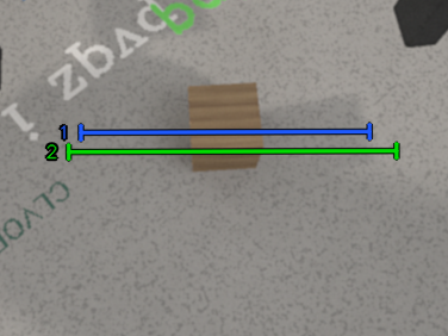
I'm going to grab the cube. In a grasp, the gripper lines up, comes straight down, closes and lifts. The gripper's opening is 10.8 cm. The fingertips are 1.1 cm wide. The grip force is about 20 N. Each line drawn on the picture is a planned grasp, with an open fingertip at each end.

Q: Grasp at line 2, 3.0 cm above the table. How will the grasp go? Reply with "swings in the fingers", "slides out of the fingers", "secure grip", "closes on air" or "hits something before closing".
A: closes on air
